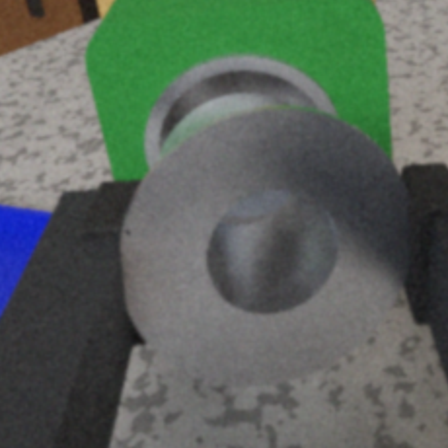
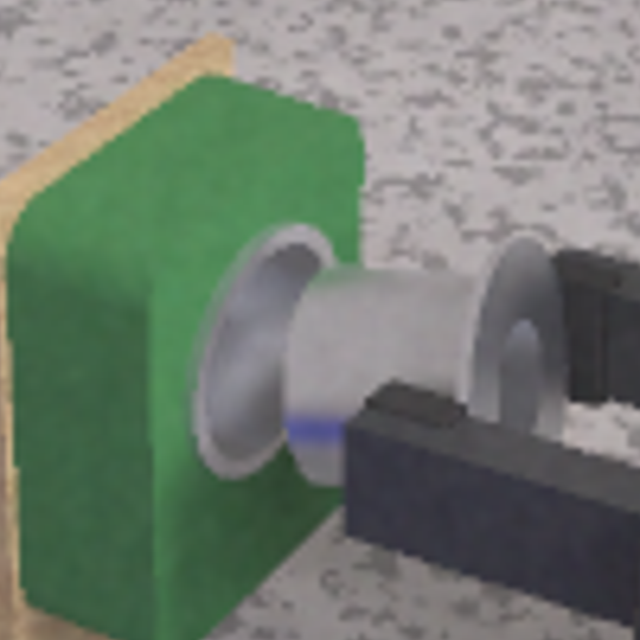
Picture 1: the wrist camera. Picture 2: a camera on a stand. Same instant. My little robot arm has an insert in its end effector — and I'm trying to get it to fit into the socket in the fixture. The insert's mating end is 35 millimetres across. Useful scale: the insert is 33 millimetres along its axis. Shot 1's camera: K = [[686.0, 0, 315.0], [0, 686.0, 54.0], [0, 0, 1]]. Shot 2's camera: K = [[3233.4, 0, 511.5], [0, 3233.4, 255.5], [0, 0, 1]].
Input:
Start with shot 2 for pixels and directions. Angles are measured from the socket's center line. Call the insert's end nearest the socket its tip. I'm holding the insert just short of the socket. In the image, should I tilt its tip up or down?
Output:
Up

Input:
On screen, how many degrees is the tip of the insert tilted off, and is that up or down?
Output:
14°, down
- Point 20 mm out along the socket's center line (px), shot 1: [243, 201]

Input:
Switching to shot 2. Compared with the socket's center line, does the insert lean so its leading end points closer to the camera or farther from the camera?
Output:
Closer

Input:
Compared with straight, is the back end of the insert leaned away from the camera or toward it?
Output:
Away from the camera
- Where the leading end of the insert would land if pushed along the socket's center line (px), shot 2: [268, 354]
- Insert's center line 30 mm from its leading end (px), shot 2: [504, 385]
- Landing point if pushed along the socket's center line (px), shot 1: [244, 148]
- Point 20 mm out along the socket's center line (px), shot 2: [375, 389]
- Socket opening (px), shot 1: [244, 147]
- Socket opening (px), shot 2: [269, 352]
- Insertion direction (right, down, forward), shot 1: [-0.08, -0.39, 0.92]
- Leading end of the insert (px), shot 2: [327, 374]
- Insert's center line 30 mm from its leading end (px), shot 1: [271, 245]
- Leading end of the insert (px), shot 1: [243, 176]
